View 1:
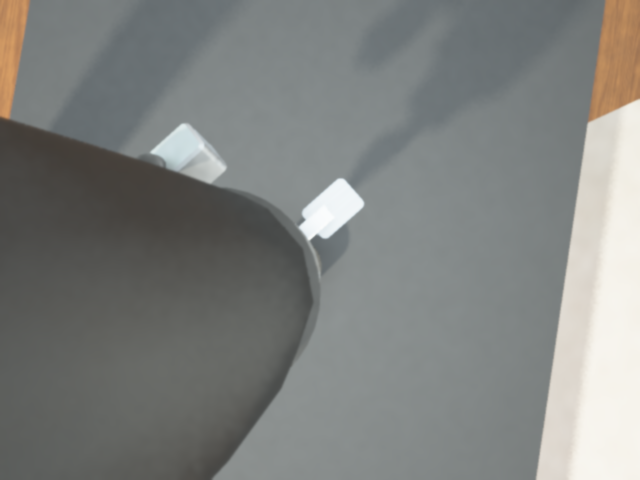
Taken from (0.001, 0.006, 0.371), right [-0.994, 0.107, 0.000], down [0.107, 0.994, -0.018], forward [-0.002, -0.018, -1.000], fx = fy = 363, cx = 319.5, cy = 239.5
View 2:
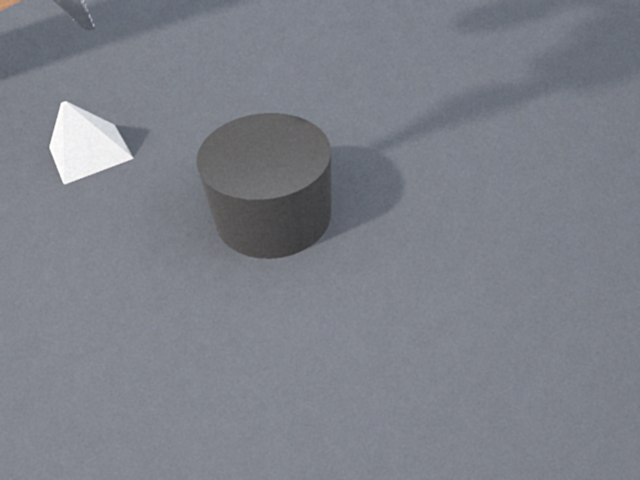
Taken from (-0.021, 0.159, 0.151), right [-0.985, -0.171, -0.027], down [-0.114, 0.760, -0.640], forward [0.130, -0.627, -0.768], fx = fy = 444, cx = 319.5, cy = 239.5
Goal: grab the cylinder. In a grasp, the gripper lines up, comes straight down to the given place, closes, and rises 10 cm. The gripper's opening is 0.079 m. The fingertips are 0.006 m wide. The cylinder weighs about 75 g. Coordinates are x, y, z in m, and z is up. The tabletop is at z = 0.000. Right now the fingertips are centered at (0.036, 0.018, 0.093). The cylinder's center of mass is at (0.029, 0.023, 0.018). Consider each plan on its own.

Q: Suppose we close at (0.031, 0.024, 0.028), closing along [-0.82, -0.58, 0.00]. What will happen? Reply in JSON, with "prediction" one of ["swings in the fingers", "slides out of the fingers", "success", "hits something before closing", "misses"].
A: {"prediction": "success"}

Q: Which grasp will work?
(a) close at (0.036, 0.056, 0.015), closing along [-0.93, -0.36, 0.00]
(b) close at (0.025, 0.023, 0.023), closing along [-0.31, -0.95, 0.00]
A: (b)
